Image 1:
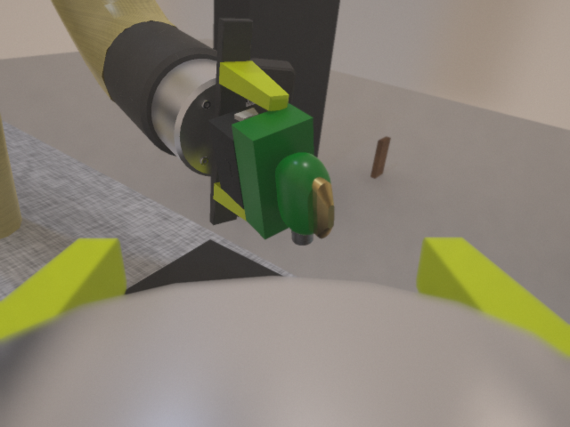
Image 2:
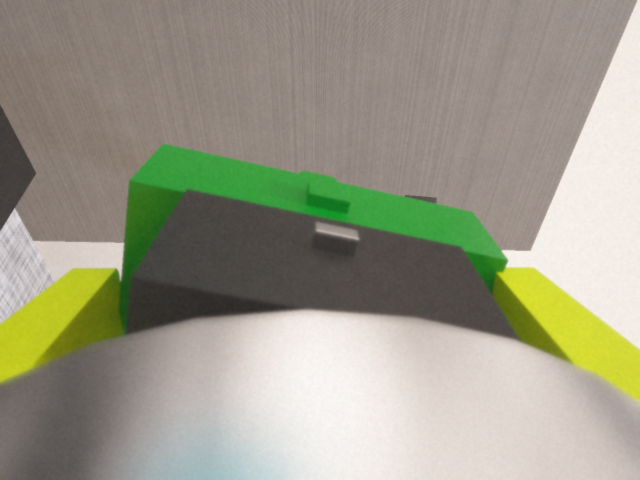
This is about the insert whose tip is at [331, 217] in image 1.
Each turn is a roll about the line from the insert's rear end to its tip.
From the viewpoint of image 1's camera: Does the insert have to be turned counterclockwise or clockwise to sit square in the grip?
Clockwise
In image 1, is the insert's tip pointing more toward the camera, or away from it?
Toward
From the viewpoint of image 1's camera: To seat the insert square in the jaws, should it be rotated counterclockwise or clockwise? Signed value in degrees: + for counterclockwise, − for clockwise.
-13
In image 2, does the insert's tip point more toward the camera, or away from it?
Away
